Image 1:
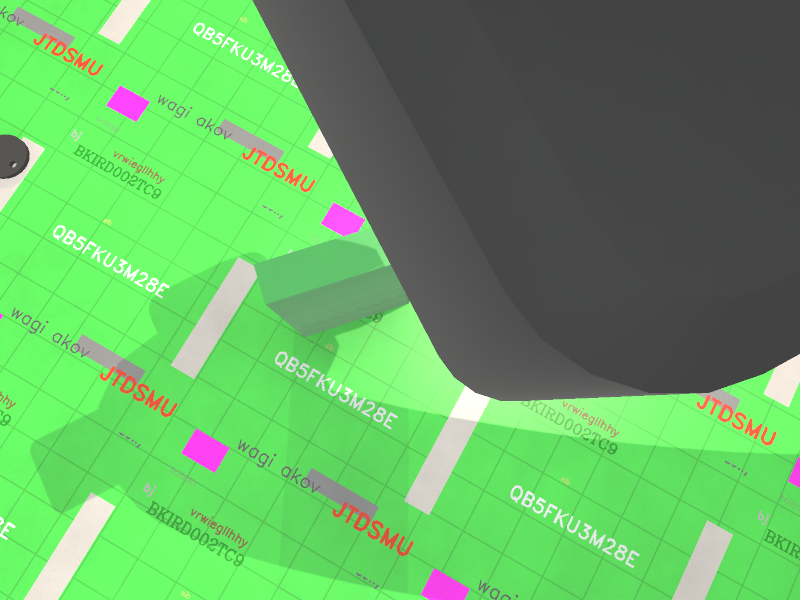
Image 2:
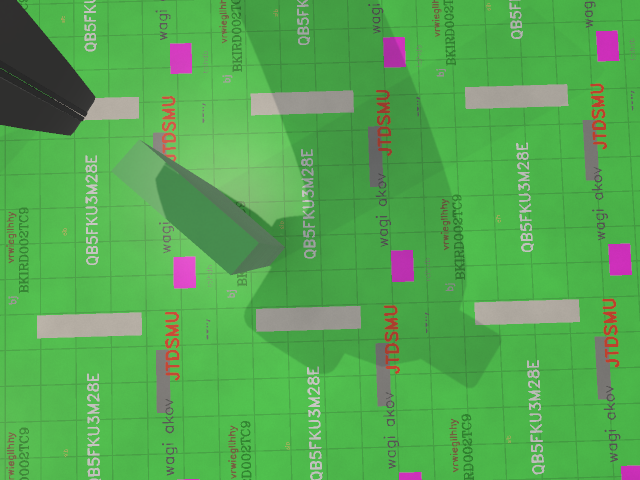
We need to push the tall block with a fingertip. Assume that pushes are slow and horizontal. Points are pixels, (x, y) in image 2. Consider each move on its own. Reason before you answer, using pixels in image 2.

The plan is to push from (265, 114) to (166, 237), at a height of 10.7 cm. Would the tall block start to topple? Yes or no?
Center of mass: (222, 219)
The push is 10.7 cm up, and the edge of the base is 0.8 cm past the center of mass.
Tipping takes table friction over about 0.1, and most tables have more.
Answer: Yes

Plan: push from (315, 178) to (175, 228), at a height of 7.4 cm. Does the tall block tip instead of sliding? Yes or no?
Center of mass: (222, 219)
The push is 7.4 cm up, and the edge of the base is 1.0 cm past the center of mass.
Tipping takes table friction over about 0.1, and most tables have more.
Answer: Yes
